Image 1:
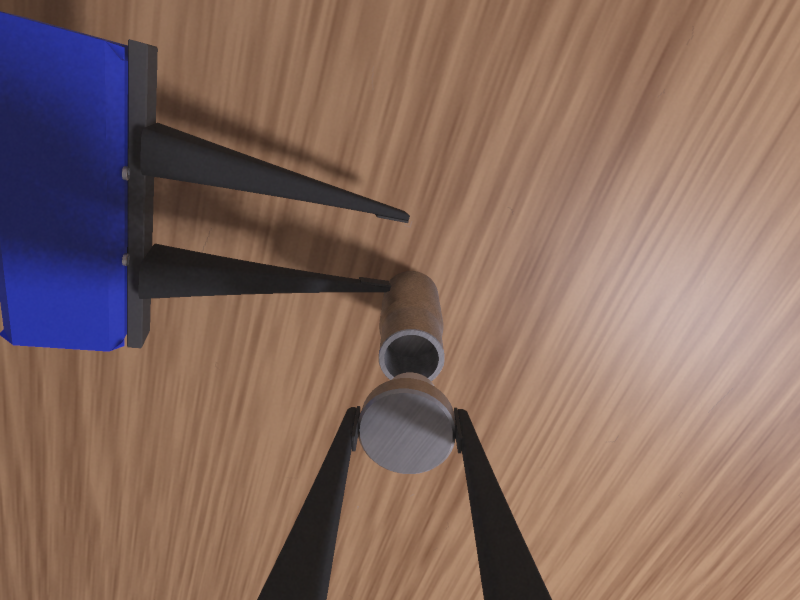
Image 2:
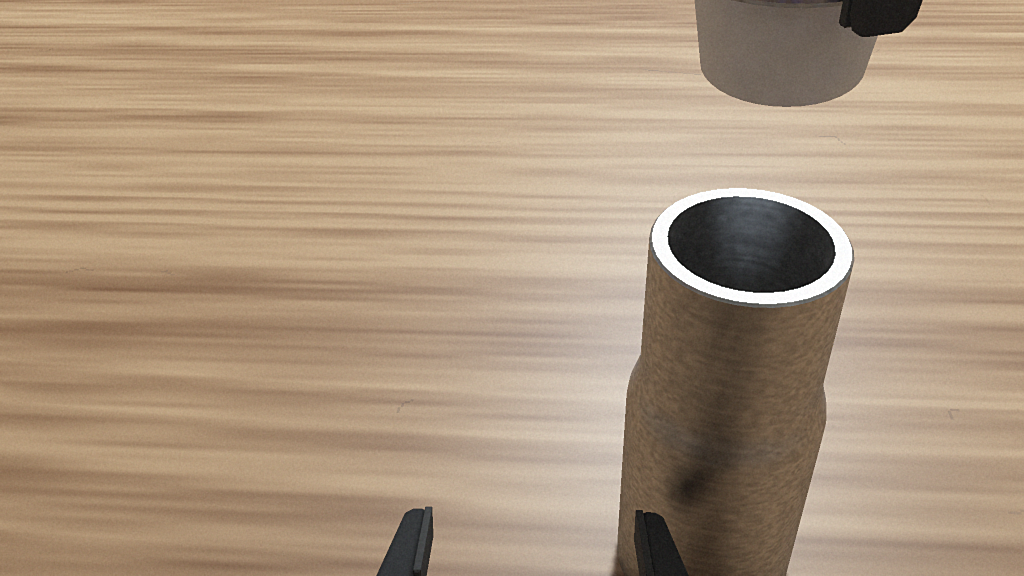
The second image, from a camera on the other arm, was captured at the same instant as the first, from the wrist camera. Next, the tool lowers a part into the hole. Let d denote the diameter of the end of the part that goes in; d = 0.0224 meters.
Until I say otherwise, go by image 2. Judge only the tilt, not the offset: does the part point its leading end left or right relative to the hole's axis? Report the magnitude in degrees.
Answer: 2 degrees right
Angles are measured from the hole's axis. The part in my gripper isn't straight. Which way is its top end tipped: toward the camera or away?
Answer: Toward the camera.
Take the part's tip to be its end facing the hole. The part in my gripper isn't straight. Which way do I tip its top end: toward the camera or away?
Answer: Away from the camera.
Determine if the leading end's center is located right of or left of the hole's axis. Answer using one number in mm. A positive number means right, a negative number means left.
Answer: 0.3
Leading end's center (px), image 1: x=410, y=396
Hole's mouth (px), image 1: x=411, y=359
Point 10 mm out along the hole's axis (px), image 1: x=411, y=371
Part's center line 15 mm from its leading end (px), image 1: x=407, y=419
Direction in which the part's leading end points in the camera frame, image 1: [0.10, -0.30, 0.95]
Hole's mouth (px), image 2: x=750, y=241
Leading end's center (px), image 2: x=781, y=62
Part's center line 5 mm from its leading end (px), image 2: x=786, y=25
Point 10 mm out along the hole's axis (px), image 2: x=759, y=181
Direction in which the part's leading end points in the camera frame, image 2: [0.09, 0.72, 0.69]
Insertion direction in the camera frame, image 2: [0.04, 0.78, 0.63]
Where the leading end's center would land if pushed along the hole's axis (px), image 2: x=752, y=242
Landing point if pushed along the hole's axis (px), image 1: x=410, y=359
